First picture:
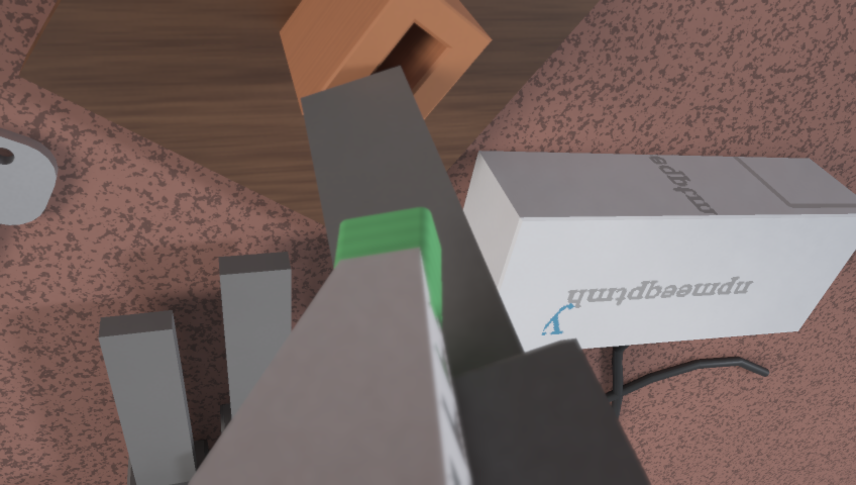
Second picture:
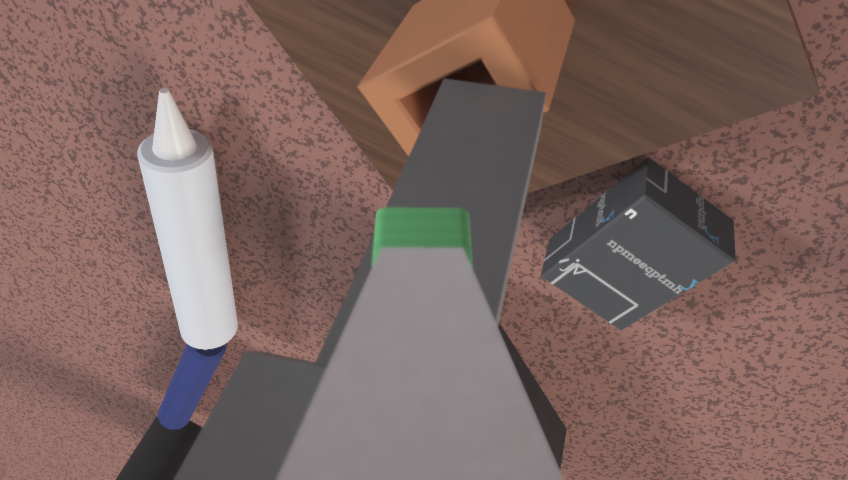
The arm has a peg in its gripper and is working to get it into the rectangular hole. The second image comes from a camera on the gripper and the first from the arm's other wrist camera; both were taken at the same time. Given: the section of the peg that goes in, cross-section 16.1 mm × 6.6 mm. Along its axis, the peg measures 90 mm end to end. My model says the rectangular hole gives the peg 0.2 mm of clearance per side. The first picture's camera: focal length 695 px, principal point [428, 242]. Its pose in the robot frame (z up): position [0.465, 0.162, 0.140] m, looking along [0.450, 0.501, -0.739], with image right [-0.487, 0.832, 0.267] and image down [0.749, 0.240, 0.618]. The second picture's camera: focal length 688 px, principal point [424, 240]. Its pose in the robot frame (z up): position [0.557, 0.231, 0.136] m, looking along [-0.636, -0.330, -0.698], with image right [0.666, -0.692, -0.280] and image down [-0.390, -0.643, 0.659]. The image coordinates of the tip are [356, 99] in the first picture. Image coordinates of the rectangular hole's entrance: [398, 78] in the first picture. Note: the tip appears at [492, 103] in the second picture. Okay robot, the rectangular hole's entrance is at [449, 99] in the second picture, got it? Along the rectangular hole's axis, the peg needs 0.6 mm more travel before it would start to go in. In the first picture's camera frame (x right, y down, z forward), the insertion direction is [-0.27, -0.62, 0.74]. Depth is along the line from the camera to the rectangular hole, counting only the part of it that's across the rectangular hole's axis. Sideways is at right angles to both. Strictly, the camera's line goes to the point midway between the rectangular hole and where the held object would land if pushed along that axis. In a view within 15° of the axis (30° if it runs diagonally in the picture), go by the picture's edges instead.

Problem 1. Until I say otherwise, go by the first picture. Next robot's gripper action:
Tilt the peg's rear end 3 deg right, pivoting on its tip. Roll it 35 deg counterclockwise, as seen from its rear end. Shift the peg 7 mm right. Then slide it straight in.
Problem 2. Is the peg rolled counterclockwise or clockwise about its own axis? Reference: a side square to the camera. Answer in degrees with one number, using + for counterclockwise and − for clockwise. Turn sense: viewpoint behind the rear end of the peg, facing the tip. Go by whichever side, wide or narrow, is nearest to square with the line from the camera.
1
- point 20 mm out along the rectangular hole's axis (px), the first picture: [432, 143]
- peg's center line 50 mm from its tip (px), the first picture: [431, 341]
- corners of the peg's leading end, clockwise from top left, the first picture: [300, 98], [400, 65], [410, 101], [314, 132]
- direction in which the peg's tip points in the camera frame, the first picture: [-0.23, -0.65, 0.72]
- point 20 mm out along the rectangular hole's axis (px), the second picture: [413, 172]
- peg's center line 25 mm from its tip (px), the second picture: [461, 199]
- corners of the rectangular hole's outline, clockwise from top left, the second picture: [397, 101], [480, 61], [503, 97], [421, 133]
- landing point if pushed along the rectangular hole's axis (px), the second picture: [493, 102]
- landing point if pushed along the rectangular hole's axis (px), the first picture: [355, 98]
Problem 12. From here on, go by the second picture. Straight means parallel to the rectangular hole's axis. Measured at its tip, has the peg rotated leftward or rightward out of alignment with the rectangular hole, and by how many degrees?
Leftward, 2°
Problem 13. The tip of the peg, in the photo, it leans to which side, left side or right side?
left
